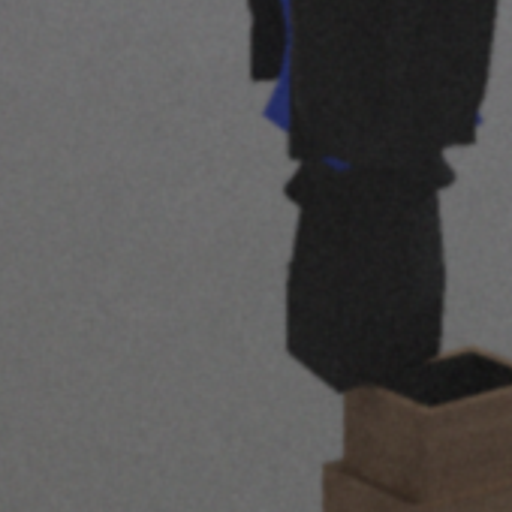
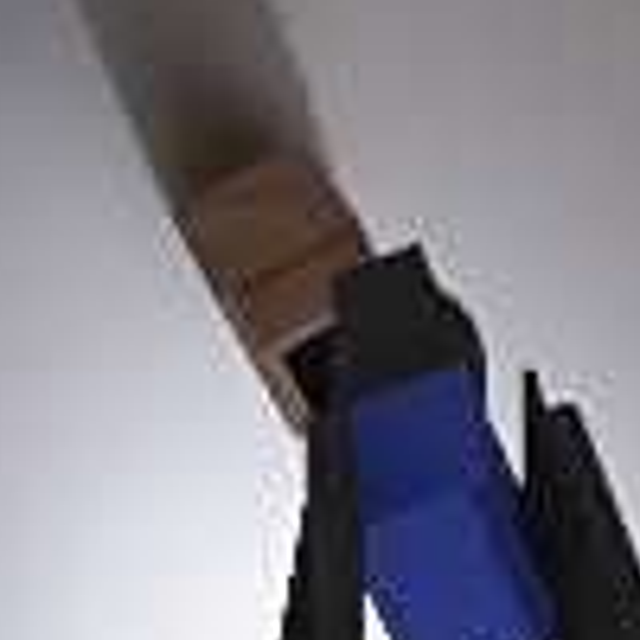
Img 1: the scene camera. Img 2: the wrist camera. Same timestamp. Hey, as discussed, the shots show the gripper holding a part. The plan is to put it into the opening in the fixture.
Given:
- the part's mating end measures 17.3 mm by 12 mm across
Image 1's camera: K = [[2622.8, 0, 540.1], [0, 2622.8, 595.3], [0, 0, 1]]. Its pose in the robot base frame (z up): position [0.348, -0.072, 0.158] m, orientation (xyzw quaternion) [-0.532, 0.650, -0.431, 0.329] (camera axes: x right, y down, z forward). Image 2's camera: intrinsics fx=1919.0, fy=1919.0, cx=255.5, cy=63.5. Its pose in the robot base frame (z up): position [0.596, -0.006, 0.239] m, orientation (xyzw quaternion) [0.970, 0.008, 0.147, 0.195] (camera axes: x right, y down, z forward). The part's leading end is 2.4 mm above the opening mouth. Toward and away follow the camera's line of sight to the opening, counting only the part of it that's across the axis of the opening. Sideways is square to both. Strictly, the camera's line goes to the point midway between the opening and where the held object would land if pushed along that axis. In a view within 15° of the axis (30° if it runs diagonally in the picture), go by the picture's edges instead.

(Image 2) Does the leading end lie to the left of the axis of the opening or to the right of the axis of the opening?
right

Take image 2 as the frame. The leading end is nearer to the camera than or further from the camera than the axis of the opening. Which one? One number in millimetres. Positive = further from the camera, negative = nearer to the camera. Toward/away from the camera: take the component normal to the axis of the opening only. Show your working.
Image 2: leading end at (399, 310), opening at (356, 380)
Image 1: leading end at (363, 356), opening at (451, 378)
Let g be the gap along the axis, d the offset away from image 2's camera, and s the offset to the right in image 2
s ≈ 9.6 mm
In image 2 it looks -4.6 mm out along the axis: 0.61 g + 0.79 d - 0.02 s = -4.6
In image 1 it looks 2.8 mm out along the axis: 0.94 g + 0.24 d + 0.24 s = 2.8
Solving: g = 2.4 mm, d = -7.5 mm
Final answer: -7.5

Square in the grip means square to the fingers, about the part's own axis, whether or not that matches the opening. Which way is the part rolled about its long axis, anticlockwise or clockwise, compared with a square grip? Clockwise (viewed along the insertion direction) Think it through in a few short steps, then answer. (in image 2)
Across its leading end, its midline runs from (357, 326) to (440, 293)
Square in the fingers, that would run from (354, 312) to (443, 308)
So it's rolled about 22° anticlockwise
Final answer: anticlockwise

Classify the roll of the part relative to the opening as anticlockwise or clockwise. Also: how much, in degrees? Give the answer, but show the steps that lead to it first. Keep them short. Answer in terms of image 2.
Across its leading end, its midline runs from (357, 326) to (440, 293)
Matched to the opening, that would run from (358, 327) to (439, 292)
So it's rolled about 2° clockwise
Final answer: 2° clockwise

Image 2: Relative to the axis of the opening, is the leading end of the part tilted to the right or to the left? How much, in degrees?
12° right

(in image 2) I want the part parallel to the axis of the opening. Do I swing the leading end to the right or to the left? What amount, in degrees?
12° left

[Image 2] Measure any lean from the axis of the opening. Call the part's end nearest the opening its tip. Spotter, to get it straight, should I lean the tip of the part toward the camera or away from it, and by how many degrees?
Toward the camera, 9°

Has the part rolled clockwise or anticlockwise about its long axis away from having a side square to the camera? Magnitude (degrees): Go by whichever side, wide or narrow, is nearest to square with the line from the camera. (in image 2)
12° anticlockwise
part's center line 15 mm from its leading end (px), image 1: (367, 261)
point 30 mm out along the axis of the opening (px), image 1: (455, 162)
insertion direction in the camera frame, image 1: [-0.03, 0.91, 0.41]
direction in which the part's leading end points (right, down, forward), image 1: [-0.08, 0.78, 0.62]
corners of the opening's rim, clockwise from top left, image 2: (278, 354), (376, 298), (431, 405), (338, 460)
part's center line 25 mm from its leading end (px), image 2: (420, 416)
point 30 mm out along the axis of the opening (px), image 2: (441, 515)
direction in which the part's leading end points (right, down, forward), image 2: [-0.03, -0.37, 0.93]
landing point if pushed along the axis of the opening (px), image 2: (392, 300)
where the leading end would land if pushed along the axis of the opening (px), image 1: (363, 373)

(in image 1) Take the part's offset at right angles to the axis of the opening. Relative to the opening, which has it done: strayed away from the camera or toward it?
away

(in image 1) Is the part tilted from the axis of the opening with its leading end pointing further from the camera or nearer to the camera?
further

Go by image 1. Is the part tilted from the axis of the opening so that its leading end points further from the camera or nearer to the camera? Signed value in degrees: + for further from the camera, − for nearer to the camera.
15
